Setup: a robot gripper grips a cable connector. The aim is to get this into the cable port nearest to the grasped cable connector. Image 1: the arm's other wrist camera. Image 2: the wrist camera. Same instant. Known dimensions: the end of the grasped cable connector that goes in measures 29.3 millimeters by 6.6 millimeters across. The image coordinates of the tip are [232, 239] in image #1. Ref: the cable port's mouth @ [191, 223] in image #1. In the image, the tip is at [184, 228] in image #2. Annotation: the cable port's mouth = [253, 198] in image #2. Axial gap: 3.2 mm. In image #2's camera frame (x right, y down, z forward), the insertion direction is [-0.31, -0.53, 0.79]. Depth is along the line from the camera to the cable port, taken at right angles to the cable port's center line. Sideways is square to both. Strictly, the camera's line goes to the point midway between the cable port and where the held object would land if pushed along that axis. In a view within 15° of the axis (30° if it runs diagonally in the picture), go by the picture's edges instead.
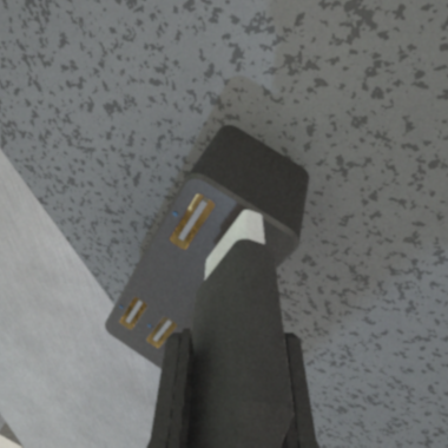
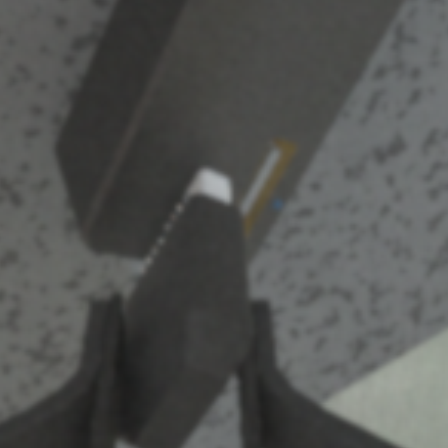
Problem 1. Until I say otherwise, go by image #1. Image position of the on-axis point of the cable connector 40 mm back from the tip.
[232, 405]
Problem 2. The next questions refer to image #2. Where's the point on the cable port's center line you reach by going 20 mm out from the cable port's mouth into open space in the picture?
[290, 257]
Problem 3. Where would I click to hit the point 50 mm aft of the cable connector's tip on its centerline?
[179, 415]
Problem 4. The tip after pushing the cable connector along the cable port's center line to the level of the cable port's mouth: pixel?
[179, 219]
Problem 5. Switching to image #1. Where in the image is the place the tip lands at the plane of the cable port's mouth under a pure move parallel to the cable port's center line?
[235, 231]
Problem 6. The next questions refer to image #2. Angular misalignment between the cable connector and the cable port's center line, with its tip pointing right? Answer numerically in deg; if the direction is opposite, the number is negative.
14
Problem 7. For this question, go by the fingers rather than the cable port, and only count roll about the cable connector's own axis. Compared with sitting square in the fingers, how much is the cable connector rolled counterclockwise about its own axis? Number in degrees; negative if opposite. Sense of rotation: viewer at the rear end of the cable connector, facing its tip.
-27
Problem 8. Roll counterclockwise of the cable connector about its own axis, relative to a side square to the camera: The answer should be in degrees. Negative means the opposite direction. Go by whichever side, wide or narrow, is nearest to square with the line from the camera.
-25
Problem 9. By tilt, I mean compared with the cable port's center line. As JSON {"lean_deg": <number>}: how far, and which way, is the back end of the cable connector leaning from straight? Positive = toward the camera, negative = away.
{"lean_deg": 11}
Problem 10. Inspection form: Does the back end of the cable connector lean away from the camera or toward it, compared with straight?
The back end leans 11° toward the camera.
